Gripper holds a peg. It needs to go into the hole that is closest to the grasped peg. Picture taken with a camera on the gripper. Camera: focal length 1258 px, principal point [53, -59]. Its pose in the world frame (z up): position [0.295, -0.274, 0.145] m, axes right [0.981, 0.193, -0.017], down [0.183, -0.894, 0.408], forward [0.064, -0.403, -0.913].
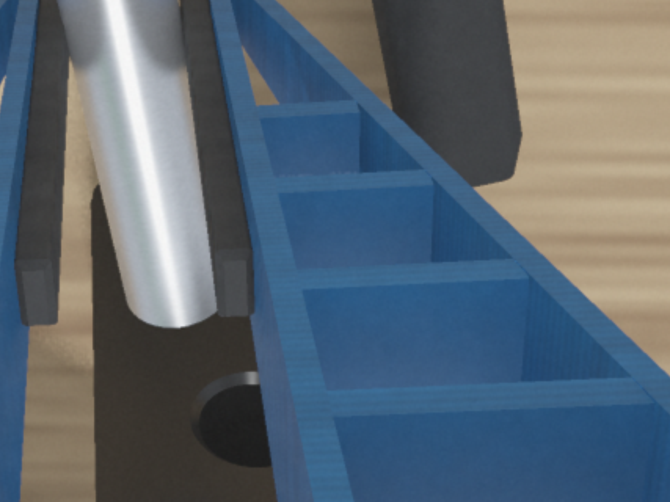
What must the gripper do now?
Swing the peg's tail end 6 deg right and 3 deg farther from the camera, pivoting on its tip. Shift the peg 7 mm right and 1 mm farther from the camera. Then guide it straight in.

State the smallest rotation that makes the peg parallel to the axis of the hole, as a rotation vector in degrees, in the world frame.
[-3, -1, -6]

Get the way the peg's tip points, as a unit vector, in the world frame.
[0.38, -0.92, -0.05]

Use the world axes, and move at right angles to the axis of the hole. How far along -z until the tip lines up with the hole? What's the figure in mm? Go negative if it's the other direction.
0

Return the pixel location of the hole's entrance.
[253, 417]

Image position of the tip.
[177, 288]

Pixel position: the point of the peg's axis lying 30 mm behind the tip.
[122, 22]

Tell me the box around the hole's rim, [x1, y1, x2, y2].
[198, 377, 309, 460]

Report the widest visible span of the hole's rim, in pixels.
111 px

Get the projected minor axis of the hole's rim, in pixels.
82 px

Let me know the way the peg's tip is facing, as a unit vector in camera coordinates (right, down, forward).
[0.20, 0.88, 0.44]

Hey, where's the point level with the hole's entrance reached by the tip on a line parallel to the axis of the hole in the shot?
[185, 424]

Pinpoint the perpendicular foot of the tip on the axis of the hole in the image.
[249, 282]

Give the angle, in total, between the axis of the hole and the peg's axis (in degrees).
7 deg
